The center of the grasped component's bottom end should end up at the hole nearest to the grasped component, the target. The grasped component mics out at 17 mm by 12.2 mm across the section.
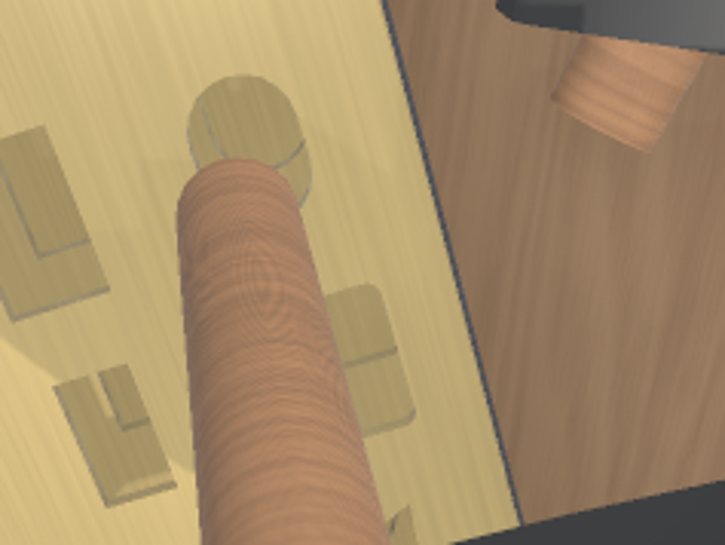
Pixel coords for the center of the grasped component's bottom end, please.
[238, 242]

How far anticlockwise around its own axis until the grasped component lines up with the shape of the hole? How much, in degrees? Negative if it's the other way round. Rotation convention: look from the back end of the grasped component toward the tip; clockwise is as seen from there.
16

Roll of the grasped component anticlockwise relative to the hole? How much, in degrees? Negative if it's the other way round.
-16

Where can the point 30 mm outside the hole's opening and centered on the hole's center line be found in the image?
[245, 237]

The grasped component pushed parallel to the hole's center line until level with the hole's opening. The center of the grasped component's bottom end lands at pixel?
[243, 168]

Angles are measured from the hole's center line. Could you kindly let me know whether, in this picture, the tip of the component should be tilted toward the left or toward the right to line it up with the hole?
The tip should be tilted toward the right.

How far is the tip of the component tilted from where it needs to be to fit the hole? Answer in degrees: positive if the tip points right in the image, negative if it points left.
-5°

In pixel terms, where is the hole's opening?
[250, 154]

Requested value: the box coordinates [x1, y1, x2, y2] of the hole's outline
[187, 75, 311, 228]

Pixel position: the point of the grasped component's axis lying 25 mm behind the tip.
[257, 351]

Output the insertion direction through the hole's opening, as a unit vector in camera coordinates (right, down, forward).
[-0.01, -0.55, 0.84]

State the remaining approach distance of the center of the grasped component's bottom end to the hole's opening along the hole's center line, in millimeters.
Can't tell exactly from nearly end-on: about 11 to 29 mm. A side view would help.

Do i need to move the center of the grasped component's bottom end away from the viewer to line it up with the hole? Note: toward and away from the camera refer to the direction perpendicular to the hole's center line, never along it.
No

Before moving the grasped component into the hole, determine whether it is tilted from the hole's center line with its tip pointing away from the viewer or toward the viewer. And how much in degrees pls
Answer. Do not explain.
Toward, 3 degrees

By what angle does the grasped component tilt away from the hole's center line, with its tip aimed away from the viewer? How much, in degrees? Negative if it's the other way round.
-3

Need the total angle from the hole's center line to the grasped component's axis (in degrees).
6 degrees
